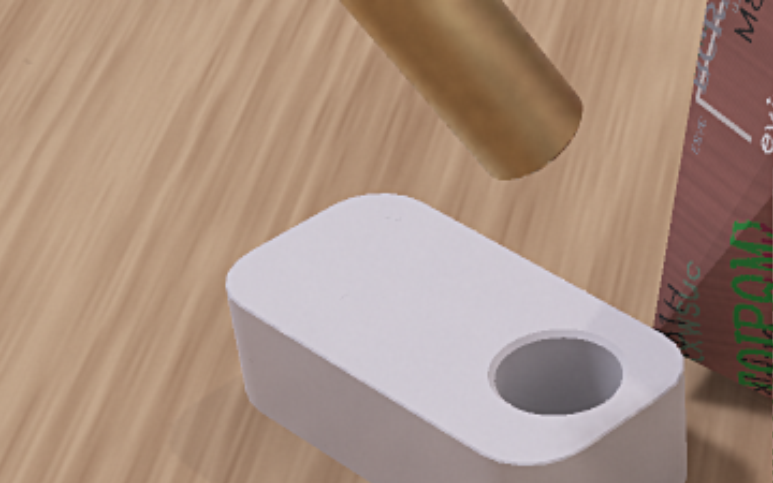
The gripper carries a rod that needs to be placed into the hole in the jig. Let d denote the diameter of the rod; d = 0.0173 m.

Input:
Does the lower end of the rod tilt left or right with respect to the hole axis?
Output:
Right
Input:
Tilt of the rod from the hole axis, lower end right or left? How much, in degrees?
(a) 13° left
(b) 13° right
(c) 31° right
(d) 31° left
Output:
c
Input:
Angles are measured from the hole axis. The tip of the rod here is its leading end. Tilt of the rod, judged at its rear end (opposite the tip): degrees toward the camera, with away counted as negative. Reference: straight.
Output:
3°
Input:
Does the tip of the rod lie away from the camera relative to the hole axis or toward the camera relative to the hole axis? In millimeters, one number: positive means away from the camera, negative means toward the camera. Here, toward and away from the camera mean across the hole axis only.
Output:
-4.6
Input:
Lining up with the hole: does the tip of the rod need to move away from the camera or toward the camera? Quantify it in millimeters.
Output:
4.6 mm away
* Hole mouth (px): (558, 371)
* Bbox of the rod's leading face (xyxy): [492, 97, 581, 179]
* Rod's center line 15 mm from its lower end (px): (475, 65)
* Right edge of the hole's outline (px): (622, 366)
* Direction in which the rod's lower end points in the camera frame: [0.51, 0.54, 0.67]
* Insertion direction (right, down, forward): [0.01, 0.72, 0.70]
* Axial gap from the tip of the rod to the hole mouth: 45.9 mm
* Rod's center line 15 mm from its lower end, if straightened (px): (528, 46)
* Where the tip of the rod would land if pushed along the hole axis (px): (556, 389)
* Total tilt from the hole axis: 31°
